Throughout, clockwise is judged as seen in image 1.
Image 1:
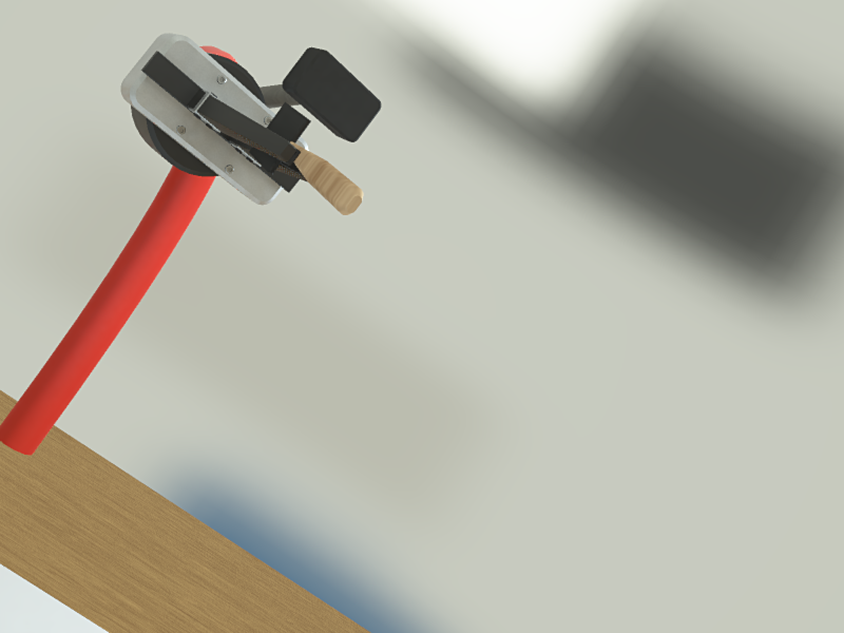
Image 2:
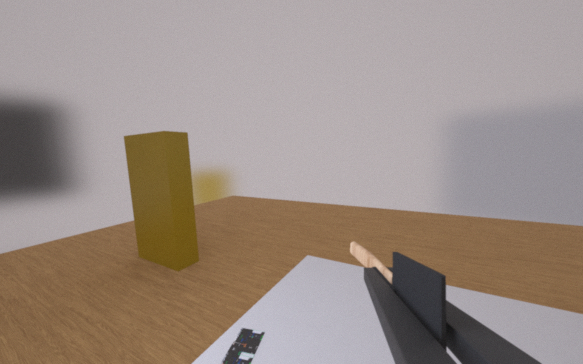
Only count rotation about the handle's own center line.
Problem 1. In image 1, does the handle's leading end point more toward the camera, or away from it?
Toward

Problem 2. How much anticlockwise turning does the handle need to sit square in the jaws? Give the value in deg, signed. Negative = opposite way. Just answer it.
-4.4

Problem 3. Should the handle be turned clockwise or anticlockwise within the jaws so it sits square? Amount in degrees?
Clockwise, 4.4 degrees
